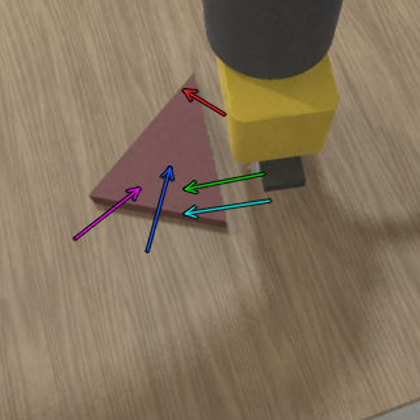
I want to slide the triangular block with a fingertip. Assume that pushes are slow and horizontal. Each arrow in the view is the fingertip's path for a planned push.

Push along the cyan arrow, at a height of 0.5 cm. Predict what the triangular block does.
It slides, and turns clockwise by about 30° (seen from above).
